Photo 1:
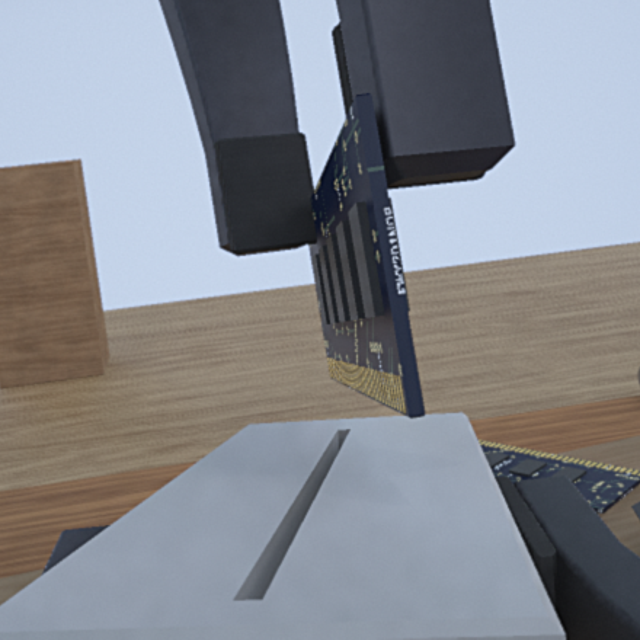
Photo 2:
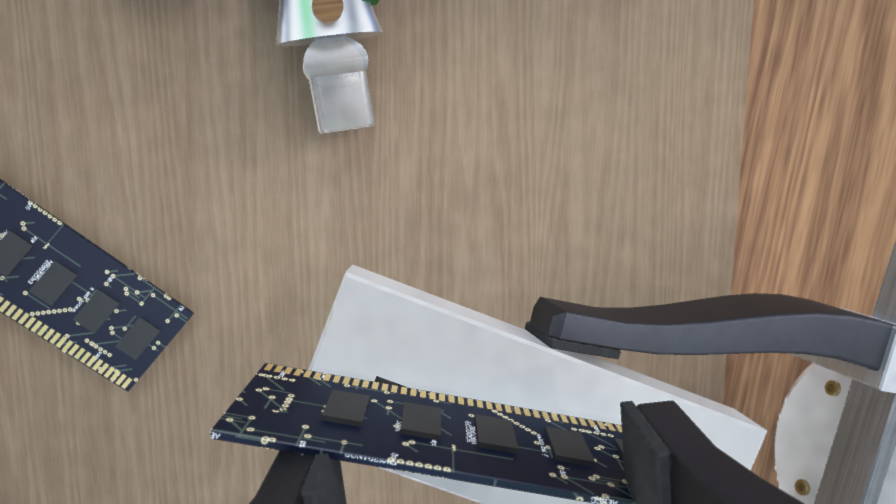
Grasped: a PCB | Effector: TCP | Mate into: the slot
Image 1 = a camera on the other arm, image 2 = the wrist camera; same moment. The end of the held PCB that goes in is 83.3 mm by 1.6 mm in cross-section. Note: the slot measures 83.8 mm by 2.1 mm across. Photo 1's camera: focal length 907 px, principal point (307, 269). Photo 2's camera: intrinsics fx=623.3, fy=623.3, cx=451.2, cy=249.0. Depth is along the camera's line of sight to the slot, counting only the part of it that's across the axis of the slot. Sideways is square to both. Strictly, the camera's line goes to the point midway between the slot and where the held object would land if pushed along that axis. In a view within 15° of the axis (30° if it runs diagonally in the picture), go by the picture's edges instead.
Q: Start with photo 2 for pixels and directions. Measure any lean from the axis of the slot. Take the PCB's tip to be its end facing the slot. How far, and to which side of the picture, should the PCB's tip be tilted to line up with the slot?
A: 4° to the left

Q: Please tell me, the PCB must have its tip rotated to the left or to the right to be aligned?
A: To the left.

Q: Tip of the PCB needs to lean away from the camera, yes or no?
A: Yes

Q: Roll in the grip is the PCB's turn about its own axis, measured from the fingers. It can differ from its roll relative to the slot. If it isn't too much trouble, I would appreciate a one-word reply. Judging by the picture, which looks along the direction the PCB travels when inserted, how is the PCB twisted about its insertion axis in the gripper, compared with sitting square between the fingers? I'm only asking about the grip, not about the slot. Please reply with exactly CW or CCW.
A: CW

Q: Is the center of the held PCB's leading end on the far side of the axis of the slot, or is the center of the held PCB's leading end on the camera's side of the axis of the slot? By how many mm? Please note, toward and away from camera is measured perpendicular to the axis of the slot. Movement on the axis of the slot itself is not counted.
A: camera's side, 19.5 mm

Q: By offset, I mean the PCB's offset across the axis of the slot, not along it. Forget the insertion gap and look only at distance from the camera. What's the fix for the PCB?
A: Move it away from the camera.

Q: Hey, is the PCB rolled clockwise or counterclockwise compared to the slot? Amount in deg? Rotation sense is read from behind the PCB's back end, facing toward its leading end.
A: counterclockwise, 11°

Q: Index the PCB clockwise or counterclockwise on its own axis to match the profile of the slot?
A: clockwise
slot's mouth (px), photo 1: (315, 480)
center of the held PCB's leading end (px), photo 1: (362, 391)
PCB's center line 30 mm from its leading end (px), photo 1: (327, 181)
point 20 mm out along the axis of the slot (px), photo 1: (303, 305)
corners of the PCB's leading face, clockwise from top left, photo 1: (331, 379), (339, 377), (422, 414), (405, 417)
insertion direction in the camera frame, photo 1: [0.07, 1.00, -0.04]
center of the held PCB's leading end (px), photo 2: (461, 400)
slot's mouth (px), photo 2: (548, 443)
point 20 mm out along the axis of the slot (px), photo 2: (570, 483)
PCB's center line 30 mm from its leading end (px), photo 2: (467, 474)
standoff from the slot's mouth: 7.6 mm
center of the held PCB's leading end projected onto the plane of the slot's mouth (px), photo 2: (459, 389)
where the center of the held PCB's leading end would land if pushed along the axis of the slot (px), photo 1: (366, 446)

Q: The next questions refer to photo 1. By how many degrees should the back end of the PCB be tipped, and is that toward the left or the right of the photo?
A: 5°, toward the right.

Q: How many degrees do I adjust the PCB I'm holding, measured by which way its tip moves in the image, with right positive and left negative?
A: -5°
